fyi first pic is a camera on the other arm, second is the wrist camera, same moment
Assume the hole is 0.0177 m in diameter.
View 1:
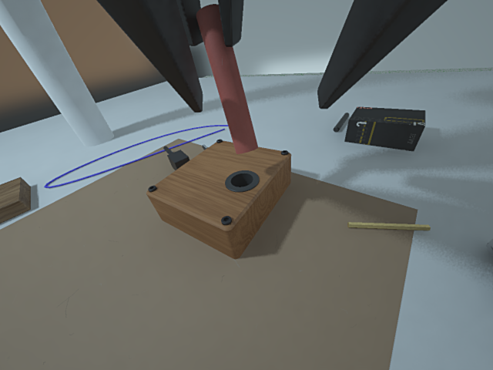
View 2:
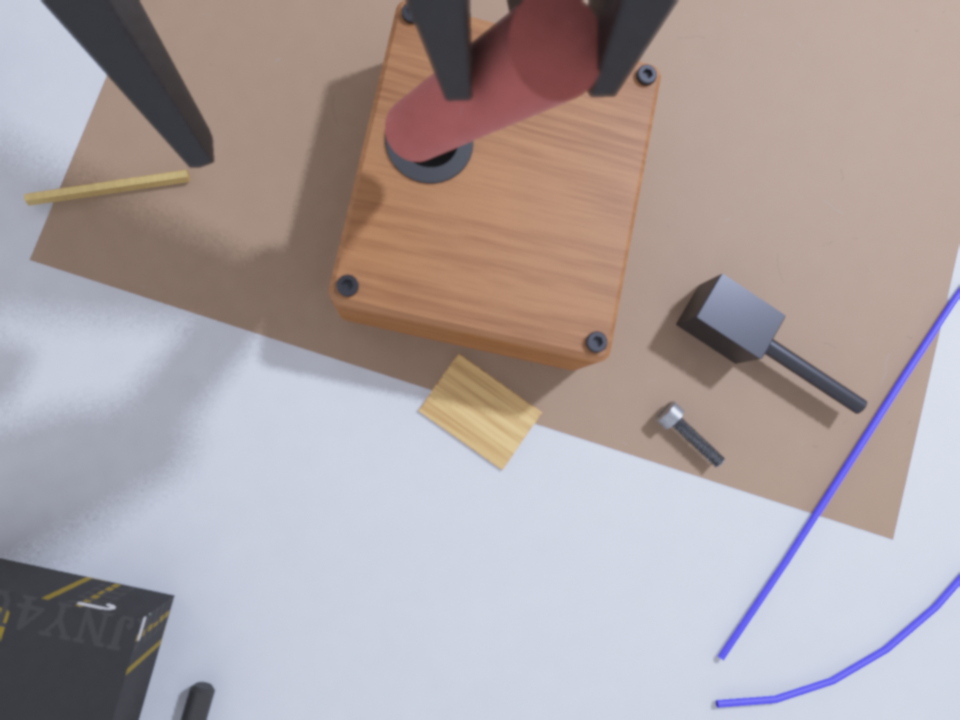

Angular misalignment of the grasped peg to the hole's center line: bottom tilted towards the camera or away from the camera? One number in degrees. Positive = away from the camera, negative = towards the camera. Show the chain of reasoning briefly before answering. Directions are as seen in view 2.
Bottom at (415, 129)
50 mm back along its center line: (481, 90)
If it were straight, that would be at (420, 19)
The difference has a component of 55.0 px towards the camera
At about 4.74 px/mm, that's 55.0 / 4.74 = 11.6 mm
Its back end leans asin(11.6 / 50) = 13° that way, so its bottom points away from the camera
Final answer: 13
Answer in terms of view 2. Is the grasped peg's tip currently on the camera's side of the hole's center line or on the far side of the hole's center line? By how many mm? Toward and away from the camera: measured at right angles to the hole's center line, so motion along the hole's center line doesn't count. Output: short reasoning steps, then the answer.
View 2: bottom at (415, 129), hole at (429, 139)
View 1: bottom at (247, 150), hole at (241, 179)
Let g be the gap along the axis, d the offset away from view 2's camera, and s the offset to the right in view 2
s ≈ -4.3 mm
In view 2 it looks 2.0 mm out along the axis: 0.4 g + 0.91 d + 0.02 s = 2.0
In view 1 it looks 20.3 mm out along the axis: 0.81 g - 0.51 d + 0.31 s = 20.3
Solving: g = 22.0 mm, d = -7.4 mm
Final answer: Camera's side, 7.4 mm
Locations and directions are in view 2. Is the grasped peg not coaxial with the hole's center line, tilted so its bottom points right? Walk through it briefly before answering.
Bottom at (415, 129)
50 mm back along its center line: (481, 90)
If it were straight, that would be at (420, 19)
The difference has a component of 66.5 px right
At about 5.03 px/mm, that's 66.5 / 5.03 = 13.2 mm
Its back end leans asin(13.2 / 50) = 15° that way, so its bottom points left
Final answer: No
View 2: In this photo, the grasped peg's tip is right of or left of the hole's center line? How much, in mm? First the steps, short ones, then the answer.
Bottom at (415, 129), hole at (429, 139)
Gap along the axis ≈ 22.1 mm
Pushed straight in, it lands at (413, 161)
Its miss has a component of 14.4 px left
Scale that way ≈ 3.32 px/mm
Offset = 14.4 / 3.32 = 4.3 mm
Final answer: Left, 4.3 mm
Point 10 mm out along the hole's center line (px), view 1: (240, 169)
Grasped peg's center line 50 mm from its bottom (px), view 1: (226, 75)
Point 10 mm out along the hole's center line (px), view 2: (431, 125)
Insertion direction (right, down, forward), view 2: [-0.11, 0.10, 0.99]
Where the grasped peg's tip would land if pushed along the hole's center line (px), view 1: (250, 175)
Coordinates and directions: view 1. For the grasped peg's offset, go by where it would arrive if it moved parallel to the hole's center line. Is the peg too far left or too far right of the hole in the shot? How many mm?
Right, 7.5 mm
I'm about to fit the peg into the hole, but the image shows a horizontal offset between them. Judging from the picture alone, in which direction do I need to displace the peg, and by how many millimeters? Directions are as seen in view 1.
Left, 7.5 mm.
